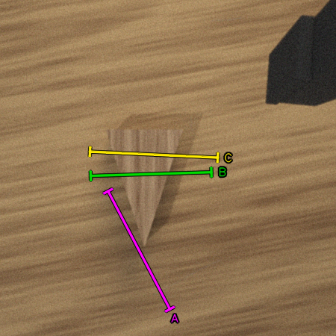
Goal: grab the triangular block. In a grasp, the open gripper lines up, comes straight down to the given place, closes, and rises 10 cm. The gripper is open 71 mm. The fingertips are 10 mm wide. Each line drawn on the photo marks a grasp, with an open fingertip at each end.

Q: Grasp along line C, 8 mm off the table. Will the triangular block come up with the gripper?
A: Yes
